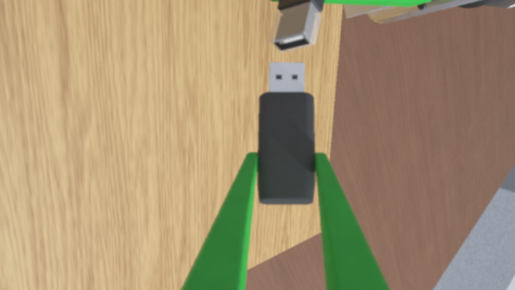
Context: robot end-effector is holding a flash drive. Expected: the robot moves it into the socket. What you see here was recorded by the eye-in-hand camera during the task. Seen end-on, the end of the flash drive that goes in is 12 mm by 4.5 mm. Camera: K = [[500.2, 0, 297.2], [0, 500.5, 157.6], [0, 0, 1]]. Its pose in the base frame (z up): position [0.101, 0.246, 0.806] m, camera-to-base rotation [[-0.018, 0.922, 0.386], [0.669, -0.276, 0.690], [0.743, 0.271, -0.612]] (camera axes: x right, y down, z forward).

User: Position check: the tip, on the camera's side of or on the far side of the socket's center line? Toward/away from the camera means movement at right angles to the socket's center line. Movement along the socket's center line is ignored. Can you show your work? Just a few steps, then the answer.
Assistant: Tip at (286, 65), socket at (291, 43)
Gap along the axis ≈ 7.8 mm
Pushed straight in, it lands at (291, 46)
Its miss has a component of 3.3 px away from the camera
Scale that way ≈ 1.71 px/mm
Offset = 3.3 / 1.71 = 1.9 mm
Final answer: far side

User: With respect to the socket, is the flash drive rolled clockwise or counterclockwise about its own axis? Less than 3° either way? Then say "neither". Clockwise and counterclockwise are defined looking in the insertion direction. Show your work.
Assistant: Across its tip, its midline runs from (269, 65) to (304, 65)
Matched to the socket, that would run from (272, 70) to (301, 60)
So it's rolled about 35° clockwise
Final answer: clockwise

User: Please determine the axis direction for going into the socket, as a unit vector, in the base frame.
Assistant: [-0.68, 0.64, -0.35]

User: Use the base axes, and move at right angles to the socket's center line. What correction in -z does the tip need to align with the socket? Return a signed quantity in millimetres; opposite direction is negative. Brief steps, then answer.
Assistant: Move right ≈ -0.1 mm, along [0.22, 0.63, 0.74]
Move away from the camera ≈ -1.9 mm, along [0.70, 0.43, -0.57]
z: -0.1 × 0.74 + -1.9 × -0.57 = 1.0 mm
Final answer: -1.0

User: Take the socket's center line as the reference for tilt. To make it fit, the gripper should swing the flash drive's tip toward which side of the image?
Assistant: Right

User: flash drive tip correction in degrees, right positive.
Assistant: 11

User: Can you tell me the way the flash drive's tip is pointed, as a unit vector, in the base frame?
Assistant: [-0.75, 0.48, -0.46]

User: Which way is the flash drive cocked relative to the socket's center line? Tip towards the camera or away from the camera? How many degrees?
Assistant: towards, 3°

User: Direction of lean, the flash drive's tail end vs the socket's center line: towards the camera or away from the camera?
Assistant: away

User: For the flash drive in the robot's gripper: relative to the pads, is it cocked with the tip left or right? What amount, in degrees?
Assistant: 0°
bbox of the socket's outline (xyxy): [273, 35, 310, 51]
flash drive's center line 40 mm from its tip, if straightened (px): (261, 171)
